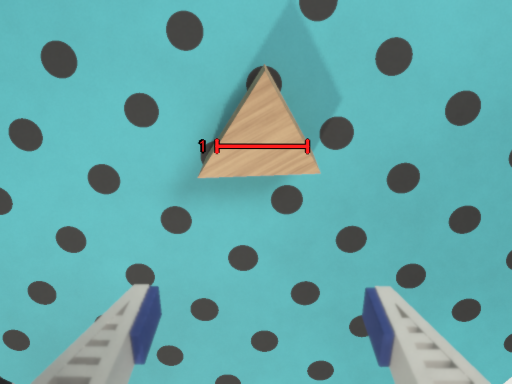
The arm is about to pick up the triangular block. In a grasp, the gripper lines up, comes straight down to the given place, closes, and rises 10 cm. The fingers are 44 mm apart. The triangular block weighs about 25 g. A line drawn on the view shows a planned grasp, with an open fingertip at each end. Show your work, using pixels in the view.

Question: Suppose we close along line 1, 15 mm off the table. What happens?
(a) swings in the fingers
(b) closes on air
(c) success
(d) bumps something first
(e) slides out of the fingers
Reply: Open fingertips: [216, 146] and [307, 146]
Way in: a finger hits the triangular block at [312, 157].
Answer: d
